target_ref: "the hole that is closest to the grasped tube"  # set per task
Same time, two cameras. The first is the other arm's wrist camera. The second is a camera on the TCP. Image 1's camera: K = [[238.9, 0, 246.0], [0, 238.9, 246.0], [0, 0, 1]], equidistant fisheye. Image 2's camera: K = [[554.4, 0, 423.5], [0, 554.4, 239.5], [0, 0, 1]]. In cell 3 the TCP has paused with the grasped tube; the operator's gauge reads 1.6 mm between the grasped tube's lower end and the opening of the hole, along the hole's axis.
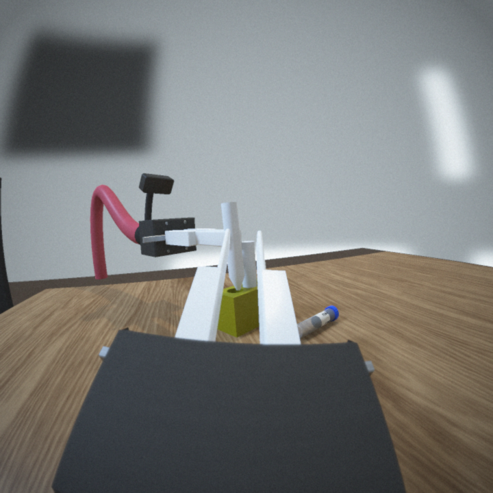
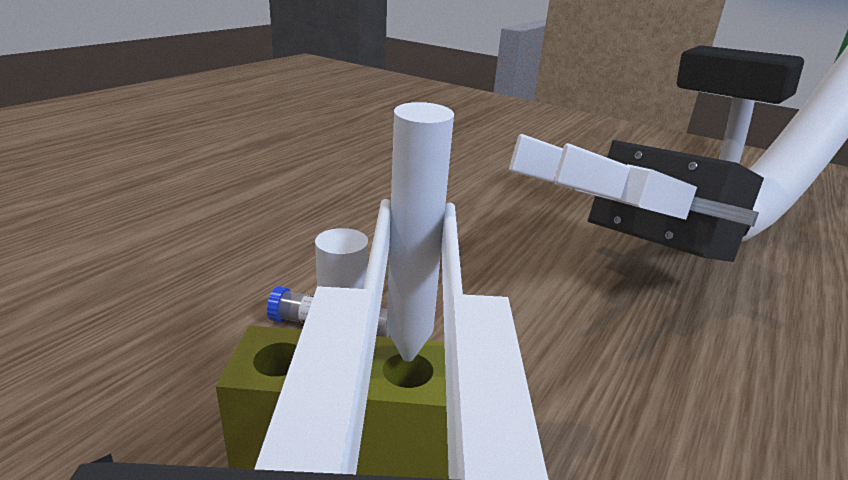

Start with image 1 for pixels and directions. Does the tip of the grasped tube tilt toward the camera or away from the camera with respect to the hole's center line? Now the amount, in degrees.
2 degrees toward

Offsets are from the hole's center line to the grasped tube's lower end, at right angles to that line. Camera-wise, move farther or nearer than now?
Farther

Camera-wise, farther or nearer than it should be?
Nearer
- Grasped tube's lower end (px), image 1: (238, 289)
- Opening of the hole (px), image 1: (235, 290)
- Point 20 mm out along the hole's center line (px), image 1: (233, 274)
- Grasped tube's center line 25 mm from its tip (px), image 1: (236, 269)
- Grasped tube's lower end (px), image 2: (408, 357)
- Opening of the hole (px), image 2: (408, 369)
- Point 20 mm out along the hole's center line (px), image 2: (410, 330)
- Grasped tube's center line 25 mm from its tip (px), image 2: (411, 309)
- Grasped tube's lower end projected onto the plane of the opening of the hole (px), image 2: (407, 360)
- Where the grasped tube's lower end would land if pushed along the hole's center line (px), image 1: (238, 291)

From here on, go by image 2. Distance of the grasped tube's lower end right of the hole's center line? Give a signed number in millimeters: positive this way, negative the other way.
-0.3
